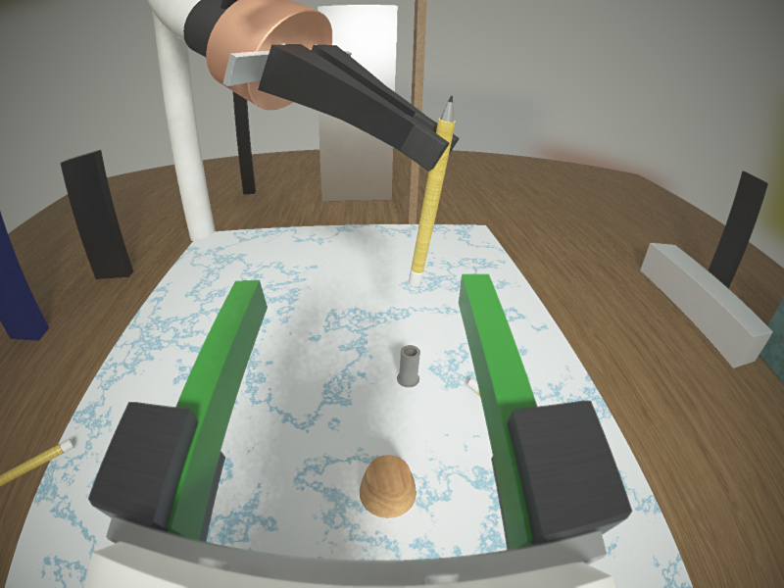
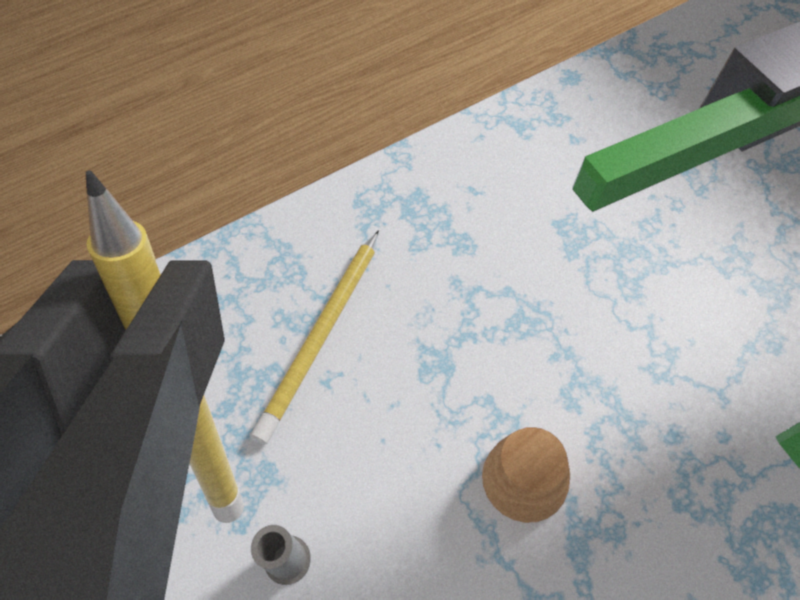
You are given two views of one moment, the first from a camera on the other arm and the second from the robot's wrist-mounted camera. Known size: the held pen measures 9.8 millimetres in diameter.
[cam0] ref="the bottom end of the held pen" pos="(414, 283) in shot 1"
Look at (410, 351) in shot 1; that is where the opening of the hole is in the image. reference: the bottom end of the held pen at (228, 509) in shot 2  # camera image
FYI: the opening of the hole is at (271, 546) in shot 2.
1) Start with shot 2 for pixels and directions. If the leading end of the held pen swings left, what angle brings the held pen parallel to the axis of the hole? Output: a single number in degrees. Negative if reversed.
-5
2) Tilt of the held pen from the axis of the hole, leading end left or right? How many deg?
left, 5 degrees
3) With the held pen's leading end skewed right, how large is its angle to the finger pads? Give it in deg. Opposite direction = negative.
-3
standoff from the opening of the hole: 71 mm
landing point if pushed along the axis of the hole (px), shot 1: (409, 352)
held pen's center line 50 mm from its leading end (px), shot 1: (425, 227)
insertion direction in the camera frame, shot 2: [0.04, 0.50, 0.87]
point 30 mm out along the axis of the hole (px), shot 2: (254, 532)
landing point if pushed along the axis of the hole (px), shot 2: (274, 547)
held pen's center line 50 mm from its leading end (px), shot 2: (199, 438)
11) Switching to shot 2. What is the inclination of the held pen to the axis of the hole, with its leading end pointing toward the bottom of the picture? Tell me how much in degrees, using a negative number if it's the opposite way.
8
